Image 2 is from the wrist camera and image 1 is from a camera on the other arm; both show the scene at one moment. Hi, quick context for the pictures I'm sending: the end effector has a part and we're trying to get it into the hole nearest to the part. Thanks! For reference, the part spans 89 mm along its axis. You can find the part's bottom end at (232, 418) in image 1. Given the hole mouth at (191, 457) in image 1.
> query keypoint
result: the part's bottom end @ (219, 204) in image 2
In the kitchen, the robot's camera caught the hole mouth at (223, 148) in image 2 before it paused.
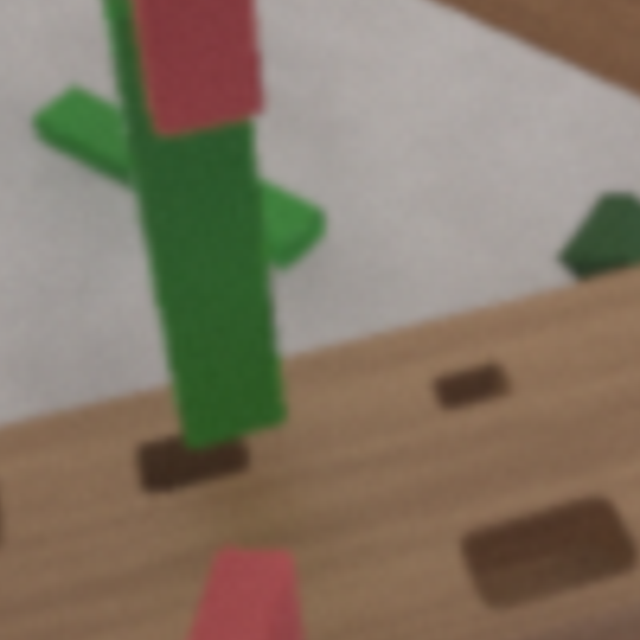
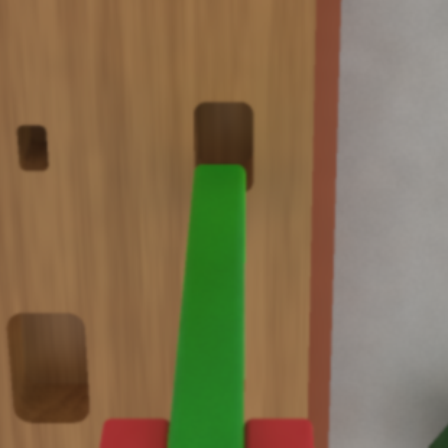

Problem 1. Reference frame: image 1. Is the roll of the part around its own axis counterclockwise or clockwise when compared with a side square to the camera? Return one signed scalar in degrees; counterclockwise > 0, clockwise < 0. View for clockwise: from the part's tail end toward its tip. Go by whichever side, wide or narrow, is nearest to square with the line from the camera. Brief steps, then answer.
Across its tip, its midline runs from (187, 430) to (278, 407)
Square to the camera, that would run from (186, 426) to (279, 411)
So it's rolled about 6° counterclockwise
Answer: +6
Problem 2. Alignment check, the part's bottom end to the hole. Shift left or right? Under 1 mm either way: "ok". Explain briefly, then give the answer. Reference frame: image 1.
Tip at (232, 418), hole at (191, 457)
Gap along the axis ≈ 8.4 mm
Pushed straight in, it lands at (238, 449)
Its miss has a component of 46.9 px right
Scale that way ≈ 5.83 px/mm
Offset = 46.9 / 5.83 = 8.0 mm
Answer: left
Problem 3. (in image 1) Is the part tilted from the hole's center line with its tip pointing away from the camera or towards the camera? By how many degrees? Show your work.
If it were straight, the part would be seen about 39° from end-on
It's seen about 39° from end-on
Its tail end leans 39 - 39 = 0°
Answer: 0 degrees
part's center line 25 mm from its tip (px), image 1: (216, 317)
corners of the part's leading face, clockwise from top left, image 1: (182, 412), (272, 390), (284, 424), (192, 447)
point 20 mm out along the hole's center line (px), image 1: (176, 382)
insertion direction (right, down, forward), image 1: [-0.06, 0.73, 0.68]
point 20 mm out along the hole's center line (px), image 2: (221, 193)
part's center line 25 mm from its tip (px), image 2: (216, 269)
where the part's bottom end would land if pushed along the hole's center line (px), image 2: (220, 185)
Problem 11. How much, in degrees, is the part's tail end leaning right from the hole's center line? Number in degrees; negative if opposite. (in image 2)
0
